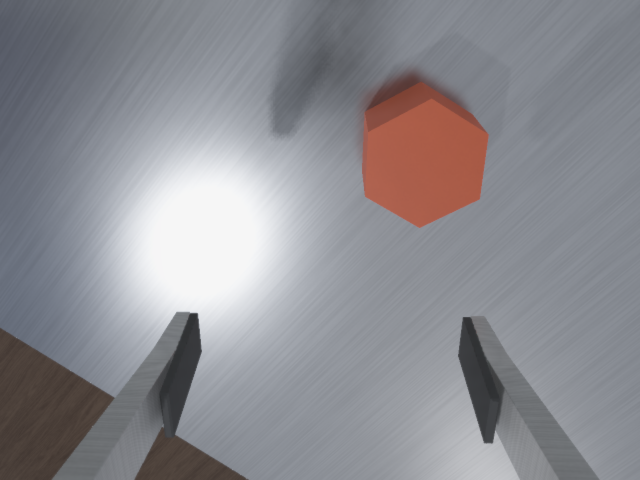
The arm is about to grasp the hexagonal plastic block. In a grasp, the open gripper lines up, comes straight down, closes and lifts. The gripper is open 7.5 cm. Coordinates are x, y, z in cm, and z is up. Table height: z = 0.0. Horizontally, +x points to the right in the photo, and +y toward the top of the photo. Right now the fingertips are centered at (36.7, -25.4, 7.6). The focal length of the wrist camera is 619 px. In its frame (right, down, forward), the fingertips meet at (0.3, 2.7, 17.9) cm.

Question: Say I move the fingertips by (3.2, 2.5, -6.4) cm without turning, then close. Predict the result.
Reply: It's held firmly, and lifts cleanly.

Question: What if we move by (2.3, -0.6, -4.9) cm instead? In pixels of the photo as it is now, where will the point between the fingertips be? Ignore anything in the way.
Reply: (392, 270)

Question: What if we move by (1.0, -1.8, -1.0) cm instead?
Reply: (360, 363)

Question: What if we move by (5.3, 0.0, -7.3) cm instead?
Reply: (465, 229)

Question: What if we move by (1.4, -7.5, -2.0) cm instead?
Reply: (365, 471)

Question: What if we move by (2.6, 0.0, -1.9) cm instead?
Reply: (412, 300)

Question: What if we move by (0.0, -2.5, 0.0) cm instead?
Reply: (329, 401)

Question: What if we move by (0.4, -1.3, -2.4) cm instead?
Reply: (342, 326)
